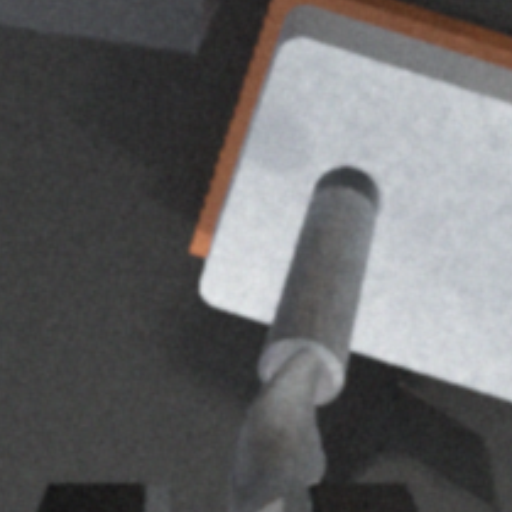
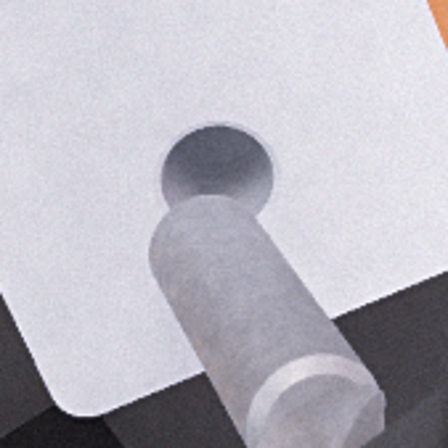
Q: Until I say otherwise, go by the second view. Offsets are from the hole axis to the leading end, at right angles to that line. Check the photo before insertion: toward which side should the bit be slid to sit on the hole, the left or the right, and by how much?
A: The right, 1.5 mm

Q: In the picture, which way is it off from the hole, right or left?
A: left

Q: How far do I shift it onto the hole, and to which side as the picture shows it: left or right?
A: 1.5 mm to the right

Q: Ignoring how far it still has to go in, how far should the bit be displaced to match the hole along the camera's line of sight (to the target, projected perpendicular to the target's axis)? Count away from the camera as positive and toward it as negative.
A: -1.9 mm

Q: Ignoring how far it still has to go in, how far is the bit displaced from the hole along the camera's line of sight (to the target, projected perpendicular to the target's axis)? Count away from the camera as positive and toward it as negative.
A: +1.9 mm

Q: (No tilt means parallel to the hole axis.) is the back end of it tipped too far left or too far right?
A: right

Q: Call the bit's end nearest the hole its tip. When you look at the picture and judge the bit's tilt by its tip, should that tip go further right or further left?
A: The tip should go further right.

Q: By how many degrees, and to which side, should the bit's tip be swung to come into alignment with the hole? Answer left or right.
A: 11 degrees, right
